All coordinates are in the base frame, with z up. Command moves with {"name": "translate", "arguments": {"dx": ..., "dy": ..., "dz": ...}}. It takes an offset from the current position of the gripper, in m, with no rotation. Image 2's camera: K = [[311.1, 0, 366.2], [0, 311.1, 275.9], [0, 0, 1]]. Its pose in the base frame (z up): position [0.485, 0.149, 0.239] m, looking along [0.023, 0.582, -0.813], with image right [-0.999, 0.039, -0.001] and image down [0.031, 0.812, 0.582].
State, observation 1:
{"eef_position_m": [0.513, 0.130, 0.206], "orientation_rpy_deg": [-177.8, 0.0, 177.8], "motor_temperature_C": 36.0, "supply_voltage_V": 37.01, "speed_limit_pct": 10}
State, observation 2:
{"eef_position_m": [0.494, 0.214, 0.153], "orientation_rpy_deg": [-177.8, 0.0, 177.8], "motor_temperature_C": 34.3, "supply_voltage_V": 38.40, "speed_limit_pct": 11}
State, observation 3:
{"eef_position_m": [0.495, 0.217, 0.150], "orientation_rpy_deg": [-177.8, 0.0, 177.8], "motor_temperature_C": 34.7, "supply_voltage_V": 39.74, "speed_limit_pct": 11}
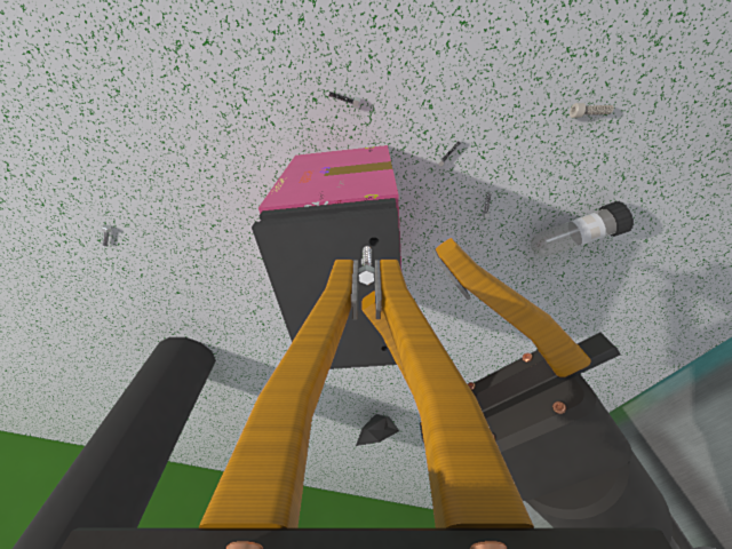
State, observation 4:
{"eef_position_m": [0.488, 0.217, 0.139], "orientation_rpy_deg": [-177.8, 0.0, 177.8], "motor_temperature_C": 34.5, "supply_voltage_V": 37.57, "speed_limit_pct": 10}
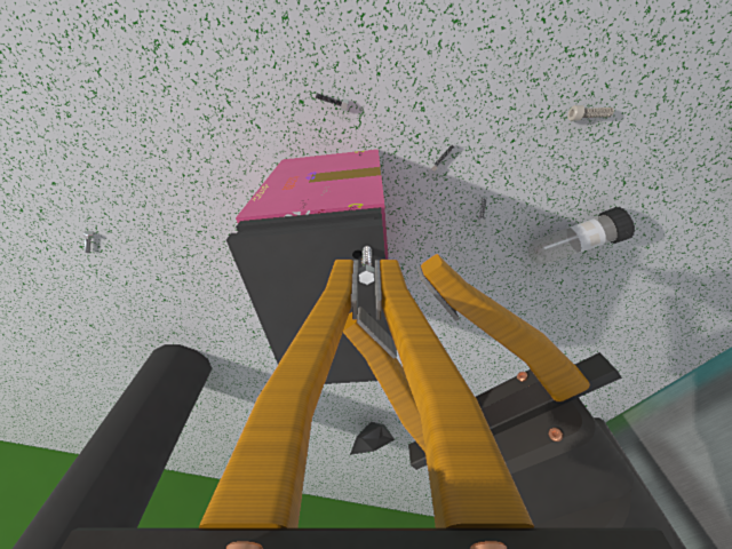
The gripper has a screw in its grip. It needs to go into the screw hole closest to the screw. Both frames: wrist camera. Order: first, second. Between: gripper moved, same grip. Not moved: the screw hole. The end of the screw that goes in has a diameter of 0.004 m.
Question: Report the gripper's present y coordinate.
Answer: 0.217
